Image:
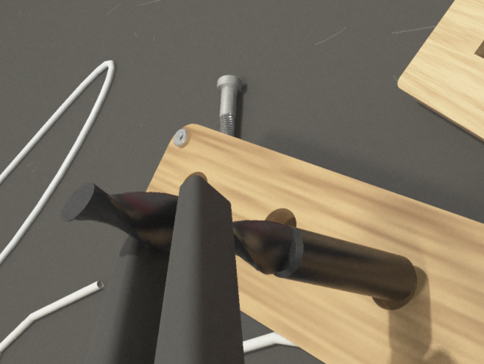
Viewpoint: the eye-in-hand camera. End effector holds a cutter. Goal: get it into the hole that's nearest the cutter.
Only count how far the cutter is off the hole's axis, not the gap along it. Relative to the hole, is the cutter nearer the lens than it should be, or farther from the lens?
Nearer
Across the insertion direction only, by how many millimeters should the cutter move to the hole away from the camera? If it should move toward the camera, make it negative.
+3 mm
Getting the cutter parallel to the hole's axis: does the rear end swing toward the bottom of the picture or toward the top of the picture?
up
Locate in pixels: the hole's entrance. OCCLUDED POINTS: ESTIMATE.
(392, 283)
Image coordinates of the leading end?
(399, 278)
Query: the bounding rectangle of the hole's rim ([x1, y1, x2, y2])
[369, 257, 417, 310]
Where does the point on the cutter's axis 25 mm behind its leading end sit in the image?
(315, 258)
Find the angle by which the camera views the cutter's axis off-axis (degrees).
37°
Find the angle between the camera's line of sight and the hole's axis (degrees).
34°
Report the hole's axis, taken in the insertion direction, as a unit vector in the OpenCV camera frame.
[0.68, 0.39, 0.62]
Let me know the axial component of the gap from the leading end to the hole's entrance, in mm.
3 mm
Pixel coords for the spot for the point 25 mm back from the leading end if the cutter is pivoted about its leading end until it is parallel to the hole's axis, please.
(328, 242)
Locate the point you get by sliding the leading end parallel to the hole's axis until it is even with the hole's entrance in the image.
(406, 282)
